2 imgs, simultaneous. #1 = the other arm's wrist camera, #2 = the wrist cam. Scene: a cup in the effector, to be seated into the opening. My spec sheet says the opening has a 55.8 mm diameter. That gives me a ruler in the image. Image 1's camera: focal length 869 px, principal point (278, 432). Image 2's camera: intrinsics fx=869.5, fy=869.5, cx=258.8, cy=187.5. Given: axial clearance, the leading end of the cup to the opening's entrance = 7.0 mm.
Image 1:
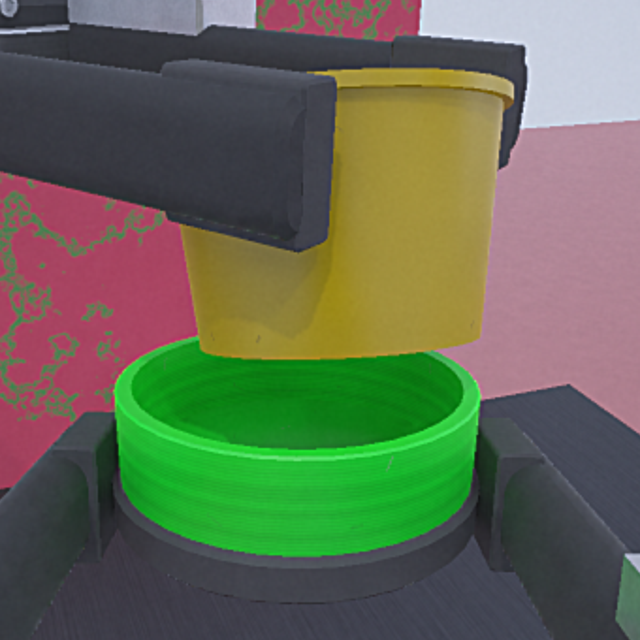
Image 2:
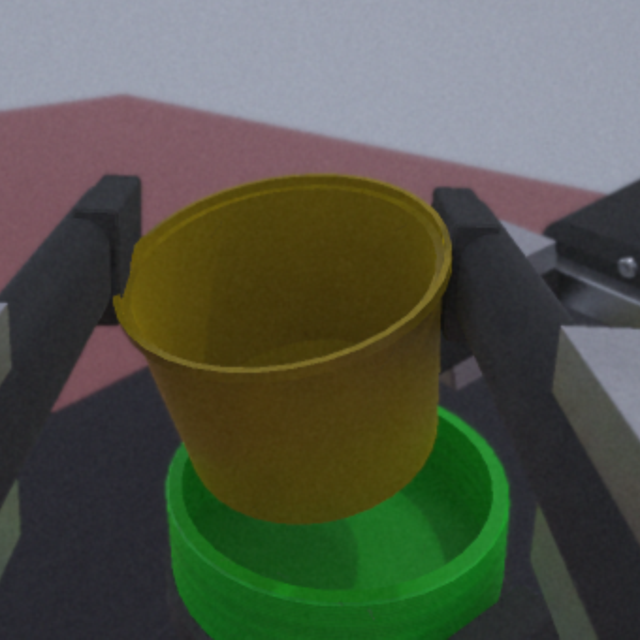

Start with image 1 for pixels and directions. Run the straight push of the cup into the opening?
No. Tilt the cup's tail end 3.9 degrees to the right and 11.8 degrees nearer to the camera, pivoting on its leading end. Move the cup 0.0069 m to the left. Then push it straight in.
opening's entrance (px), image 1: (296, 379)
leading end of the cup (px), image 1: (339, 340)
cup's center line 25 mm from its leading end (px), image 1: (333, 184)
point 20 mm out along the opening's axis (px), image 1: (298, 262)
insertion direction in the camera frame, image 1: [-0.01, 0.91, 0.41]
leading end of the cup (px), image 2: (311, 421)
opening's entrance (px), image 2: (334, 472)
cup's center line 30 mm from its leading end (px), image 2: (285, 291)
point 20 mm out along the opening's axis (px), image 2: (334, 376)
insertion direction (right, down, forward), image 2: [0.03, 0.94, 0.34]
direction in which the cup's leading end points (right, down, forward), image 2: [0.17, 0.86, 0.48]
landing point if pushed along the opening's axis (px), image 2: (312, 453)
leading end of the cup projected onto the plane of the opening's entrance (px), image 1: (337, 379)
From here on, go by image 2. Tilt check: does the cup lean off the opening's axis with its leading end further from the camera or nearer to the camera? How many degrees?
further, 9.9 degrees
